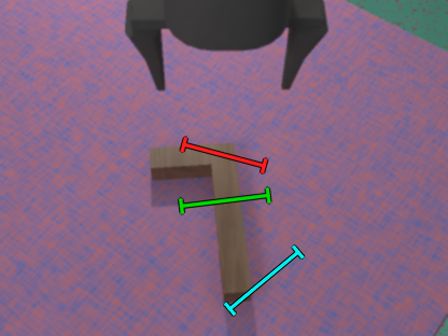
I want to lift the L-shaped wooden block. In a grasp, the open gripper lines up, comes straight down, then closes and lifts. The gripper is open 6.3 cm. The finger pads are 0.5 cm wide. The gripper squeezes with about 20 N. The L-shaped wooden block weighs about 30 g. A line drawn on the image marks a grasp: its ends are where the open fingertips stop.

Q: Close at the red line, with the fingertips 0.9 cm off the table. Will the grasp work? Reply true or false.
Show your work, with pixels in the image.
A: Open fingertips: (183, 144) and (263, 165)
Way in: clear.
The fingers overlap it by 0.7 cm from their tips.
They meet a corner or a slope.
That's too steep for friction to hold.
Answer: false
